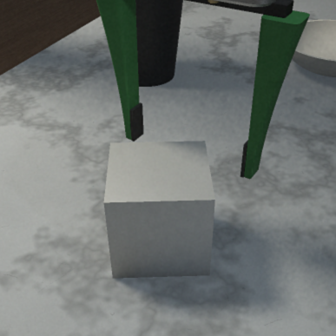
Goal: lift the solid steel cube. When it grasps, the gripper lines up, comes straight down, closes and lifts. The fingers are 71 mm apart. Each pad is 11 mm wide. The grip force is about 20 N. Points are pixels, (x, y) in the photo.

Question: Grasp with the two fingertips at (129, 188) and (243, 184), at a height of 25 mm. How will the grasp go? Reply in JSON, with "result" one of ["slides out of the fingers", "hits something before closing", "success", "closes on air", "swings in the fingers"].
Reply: {"result": "hits something before closing"}
